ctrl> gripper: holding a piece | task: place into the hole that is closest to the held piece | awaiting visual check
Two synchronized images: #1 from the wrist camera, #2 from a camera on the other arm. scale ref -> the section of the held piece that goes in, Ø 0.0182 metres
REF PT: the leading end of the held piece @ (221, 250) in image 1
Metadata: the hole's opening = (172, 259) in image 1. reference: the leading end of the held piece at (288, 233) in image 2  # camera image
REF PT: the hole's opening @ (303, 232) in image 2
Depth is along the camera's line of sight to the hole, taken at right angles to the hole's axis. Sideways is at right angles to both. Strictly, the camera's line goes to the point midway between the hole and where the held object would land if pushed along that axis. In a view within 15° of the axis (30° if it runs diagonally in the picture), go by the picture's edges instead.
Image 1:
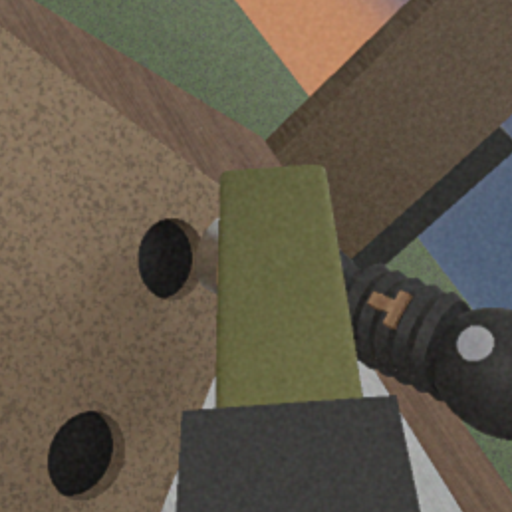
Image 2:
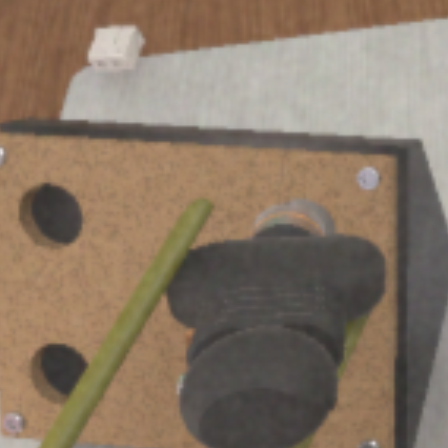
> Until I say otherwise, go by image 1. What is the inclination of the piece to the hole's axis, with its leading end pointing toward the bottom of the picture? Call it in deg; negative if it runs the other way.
-18
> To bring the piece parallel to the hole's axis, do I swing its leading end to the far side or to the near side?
Far side
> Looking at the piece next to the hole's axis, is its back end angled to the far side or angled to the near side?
Far side
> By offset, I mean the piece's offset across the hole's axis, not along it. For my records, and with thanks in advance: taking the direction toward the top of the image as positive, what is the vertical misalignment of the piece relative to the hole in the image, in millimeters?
+2.0 mm
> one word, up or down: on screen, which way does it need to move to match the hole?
down
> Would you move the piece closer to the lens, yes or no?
Yes
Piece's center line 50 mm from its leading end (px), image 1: (414, 334)
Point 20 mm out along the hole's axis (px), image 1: (227, 260)
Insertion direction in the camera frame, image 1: [-0.67, 0.01, 0.74]
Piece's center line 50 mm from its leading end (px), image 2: (270, 336)
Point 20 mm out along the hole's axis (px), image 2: (269, 252)
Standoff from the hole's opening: 13.7 mm
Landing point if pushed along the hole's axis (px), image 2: (310, 221)
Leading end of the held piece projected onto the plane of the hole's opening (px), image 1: (184, 250)
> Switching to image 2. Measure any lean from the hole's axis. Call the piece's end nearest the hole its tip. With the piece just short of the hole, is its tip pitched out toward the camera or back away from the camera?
Back away from the camera
